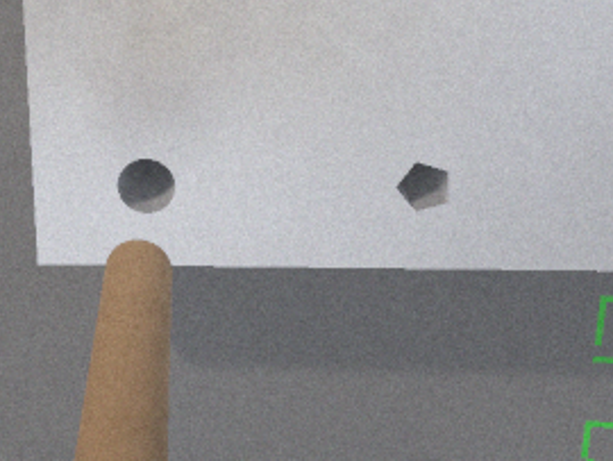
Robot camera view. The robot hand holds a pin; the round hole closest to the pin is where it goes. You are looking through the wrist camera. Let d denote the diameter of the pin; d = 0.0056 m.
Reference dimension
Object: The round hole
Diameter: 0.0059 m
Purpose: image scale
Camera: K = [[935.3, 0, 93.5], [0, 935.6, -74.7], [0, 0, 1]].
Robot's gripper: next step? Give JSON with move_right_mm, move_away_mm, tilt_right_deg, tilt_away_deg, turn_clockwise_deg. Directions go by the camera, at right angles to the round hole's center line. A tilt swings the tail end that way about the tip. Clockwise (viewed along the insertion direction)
{"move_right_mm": 0.0, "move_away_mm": 0.1, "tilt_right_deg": 0, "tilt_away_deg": 1, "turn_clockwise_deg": 0}
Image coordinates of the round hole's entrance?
(146, 186)
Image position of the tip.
(139, 267)
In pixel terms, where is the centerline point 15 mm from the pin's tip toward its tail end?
(128, 381)
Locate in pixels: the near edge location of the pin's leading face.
(141, 242)
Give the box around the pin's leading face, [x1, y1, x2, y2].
[111, 242, 166, 293]
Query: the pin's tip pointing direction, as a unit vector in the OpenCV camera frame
[0.10, -0.16, 0.98]
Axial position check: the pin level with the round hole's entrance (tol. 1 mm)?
no
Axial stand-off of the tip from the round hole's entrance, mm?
15 mm
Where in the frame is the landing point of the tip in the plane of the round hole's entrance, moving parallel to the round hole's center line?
(146, 185)
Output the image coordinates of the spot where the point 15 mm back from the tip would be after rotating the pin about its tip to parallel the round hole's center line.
(128, 384)
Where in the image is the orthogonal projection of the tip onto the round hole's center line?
(138, 268)
